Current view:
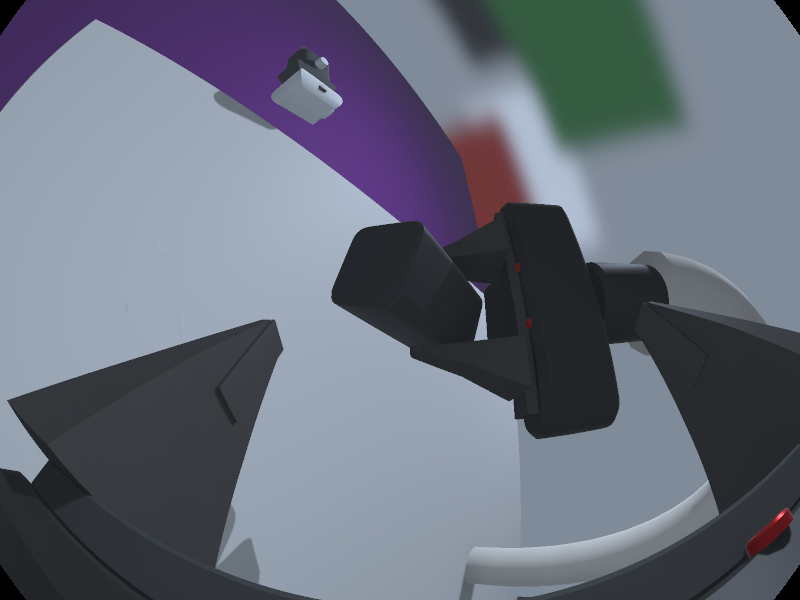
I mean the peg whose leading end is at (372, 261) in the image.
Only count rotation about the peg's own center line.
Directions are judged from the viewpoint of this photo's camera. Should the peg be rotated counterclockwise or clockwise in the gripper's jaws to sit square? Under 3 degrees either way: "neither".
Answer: Counterclockwise

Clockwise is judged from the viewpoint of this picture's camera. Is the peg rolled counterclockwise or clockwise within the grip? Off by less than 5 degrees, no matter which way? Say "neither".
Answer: Clockwise

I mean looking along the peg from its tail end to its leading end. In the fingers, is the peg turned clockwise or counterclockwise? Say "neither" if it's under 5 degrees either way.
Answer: Counterclockwise
